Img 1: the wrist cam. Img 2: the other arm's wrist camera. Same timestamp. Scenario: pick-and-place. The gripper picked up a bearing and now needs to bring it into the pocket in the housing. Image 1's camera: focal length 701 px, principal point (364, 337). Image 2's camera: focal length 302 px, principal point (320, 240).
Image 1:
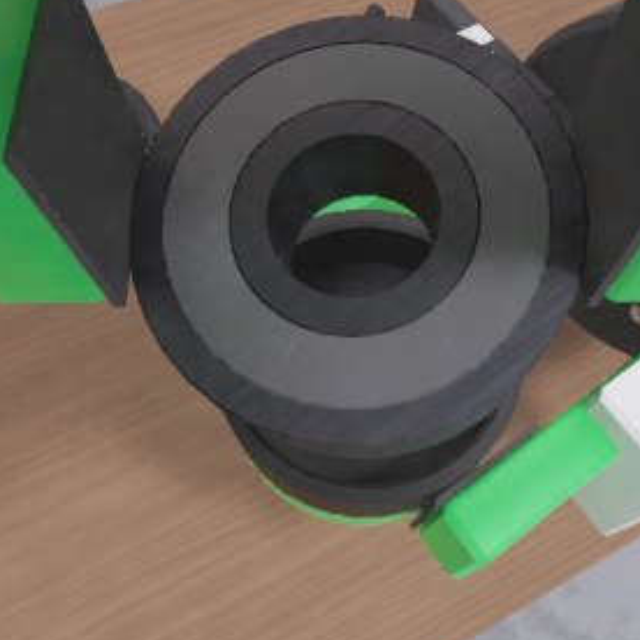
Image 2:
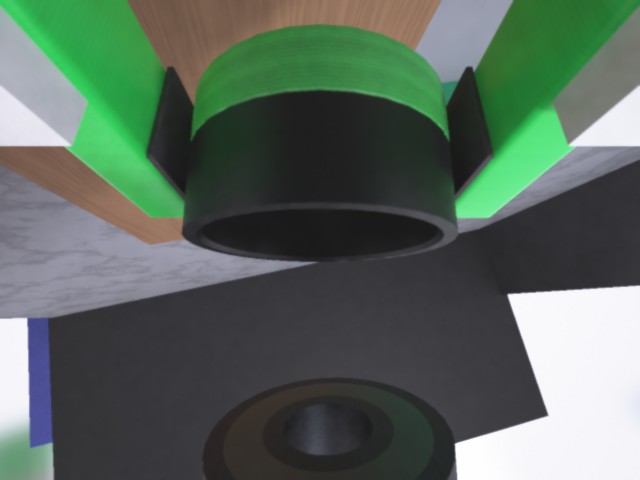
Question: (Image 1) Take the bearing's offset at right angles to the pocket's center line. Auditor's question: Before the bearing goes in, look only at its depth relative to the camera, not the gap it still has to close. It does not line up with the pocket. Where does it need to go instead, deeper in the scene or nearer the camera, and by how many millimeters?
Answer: Deeper in the scene, 3 mm

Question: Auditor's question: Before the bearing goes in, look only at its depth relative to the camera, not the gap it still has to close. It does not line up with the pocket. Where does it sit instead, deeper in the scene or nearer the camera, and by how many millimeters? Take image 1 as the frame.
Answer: Nearer the camera, 3 mm

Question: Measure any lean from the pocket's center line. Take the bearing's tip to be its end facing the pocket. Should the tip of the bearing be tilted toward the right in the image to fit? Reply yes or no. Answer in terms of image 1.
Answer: no

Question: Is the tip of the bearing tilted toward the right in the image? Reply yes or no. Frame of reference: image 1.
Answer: yes

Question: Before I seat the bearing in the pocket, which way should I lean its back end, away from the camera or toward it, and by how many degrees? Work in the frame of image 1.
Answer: Away from the camera, by 8 degrees.

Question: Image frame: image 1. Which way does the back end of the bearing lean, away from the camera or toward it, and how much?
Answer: Toward the camera, 8 degrees.

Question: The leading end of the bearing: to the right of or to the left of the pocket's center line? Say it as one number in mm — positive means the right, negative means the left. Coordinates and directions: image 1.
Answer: -2

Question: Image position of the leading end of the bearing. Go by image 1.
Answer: (363, 263)

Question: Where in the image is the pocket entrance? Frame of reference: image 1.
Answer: (368, 344)

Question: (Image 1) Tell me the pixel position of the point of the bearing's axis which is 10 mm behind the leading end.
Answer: (355, 227)

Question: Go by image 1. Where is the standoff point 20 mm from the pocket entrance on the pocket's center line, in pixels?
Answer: (374, 285)

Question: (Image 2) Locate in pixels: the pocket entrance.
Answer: (320, 244)

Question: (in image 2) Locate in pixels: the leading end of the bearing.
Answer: (327, 425)

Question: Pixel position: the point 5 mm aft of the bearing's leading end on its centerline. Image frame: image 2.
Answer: (329, 455)

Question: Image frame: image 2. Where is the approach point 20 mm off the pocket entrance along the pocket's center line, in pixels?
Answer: (320, 358)

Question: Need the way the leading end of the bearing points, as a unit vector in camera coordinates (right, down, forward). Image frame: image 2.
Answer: [-0.05, -1.00, 0.05]

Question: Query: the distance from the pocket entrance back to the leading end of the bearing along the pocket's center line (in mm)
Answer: 32 mm

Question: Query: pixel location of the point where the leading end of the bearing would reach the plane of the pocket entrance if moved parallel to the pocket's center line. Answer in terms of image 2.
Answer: (326, 247)

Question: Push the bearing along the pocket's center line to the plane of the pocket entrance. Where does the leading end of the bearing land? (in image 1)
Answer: (356, 363)

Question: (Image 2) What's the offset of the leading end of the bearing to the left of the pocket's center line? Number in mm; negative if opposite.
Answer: -1

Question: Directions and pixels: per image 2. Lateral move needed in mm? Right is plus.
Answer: -1 mm

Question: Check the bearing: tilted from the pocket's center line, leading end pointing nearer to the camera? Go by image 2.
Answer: yes

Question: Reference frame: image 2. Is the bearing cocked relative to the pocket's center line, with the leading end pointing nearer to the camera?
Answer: yes

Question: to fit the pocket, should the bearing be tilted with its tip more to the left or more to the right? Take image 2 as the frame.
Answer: right

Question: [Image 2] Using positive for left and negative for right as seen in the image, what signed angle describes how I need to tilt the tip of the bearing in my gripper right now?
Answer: -3°
